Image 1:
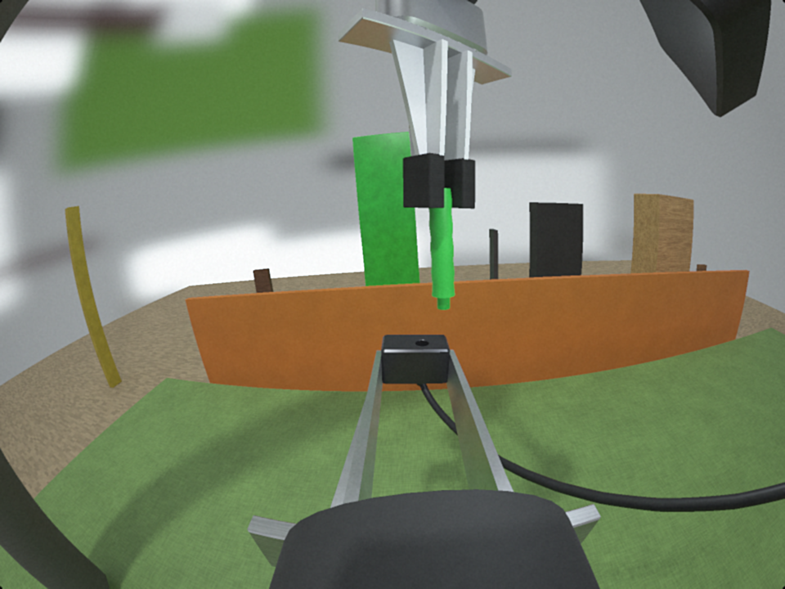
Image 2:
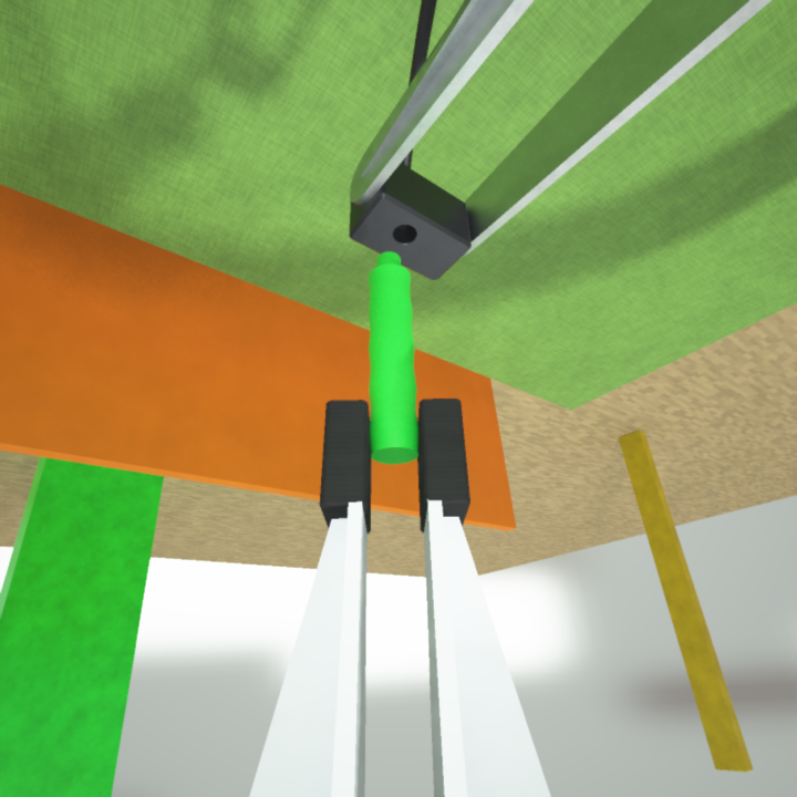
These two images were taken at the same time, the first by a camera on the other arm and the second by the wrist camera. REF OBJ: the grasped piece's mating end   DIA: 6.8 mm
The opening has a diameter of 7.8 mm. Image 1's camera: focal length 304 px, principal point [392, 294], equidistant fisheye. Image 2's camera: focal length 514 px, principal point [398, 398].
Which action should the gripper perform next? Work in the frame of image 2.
Tilt the grasped piece's rear end 4.1° closer to the camera, pivoting on its leading end. Move the grasped piece 5.1 mm right and 10.6 mm farther from the camera. Then push it straight in.
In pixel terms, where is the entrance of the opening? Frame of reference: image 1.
[422, 343]
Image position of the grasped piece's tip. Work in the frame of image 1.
[443, 308]
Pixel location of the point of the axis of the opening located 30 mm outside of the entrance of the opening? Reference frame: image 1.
[423, 291]
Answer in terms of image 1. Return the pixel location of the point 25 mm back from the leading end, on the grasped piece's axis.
[442, 260]
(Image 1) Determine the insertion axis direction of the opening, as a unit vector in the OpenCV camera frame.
[0.01, 0.95, 0.30]
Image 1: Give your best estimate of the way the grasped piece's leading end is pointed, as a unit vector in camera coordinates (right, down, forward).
[0.06, 0.97, 0.25]
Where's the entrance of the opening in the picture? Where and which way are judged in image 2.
[404, 234]
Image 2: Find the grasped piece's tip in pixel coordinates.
[388, 259]
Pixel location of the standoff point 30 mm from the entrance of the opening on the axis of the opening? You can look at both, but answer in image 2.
[407, 303]
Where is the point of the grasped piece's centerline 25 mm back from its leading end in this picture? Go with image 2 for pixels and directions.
[391, 331]
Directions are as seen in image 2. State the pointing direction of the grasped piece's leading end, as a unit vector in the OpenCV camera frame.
[-0.03, -0.89, 0.46]
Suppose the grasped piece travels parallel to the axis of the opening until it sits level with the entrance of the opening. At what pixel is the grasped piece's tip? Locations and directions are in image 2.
[388, 207]
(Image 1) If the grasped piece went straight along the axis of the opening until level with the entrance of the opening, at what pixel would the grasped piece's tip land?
[441, 347]
